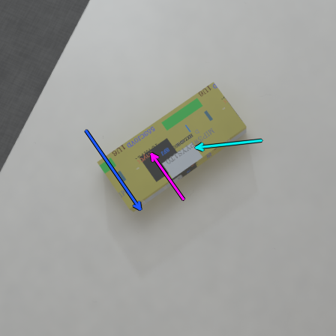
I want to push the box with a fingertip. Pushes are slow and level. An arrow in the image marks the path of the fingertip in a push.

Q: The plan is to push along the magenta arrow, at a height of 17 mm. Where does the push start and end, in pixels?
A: From (183, 199) to (151, 154)

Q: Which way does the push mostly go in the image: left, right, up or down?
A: up

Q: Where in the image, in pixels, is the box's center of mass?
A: (173, 146)

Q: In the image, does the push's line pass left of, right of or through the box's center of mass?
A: Left of it

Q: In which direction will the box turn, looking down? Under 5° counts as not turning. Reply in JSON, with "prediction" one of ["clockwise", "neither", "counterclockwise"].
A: {"prediction": "clockwise"}
